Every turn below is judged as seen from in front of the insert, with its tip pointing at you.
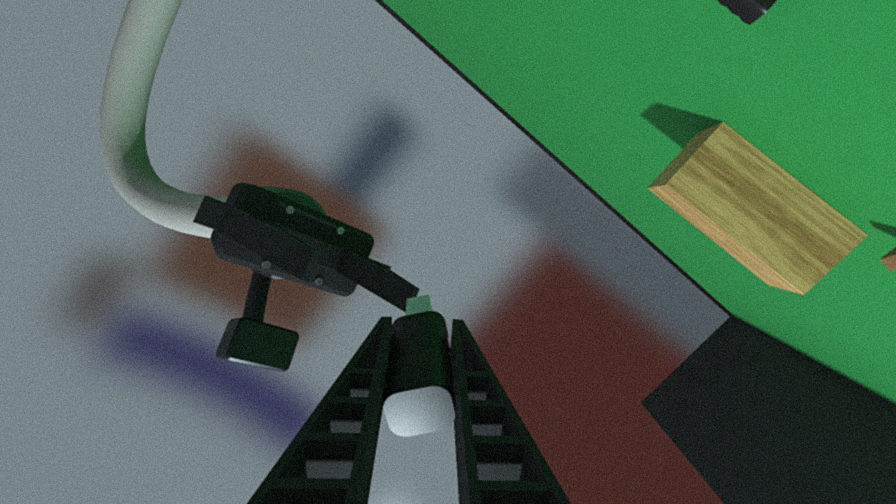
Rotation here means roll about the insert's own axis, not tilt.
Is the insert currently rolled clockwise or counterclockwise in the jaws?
Clockwise
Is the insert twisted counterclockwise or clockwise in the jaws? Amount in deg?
14.3 deg clockwise
